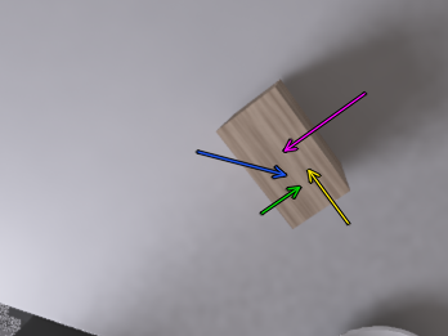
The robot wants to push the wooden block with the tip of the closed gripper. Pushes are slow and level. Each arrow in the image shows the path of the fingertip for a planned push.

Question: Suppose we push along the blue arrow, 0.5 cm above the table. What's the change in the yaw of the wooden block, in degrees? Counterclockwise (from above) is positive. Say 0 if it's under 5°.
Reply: 28
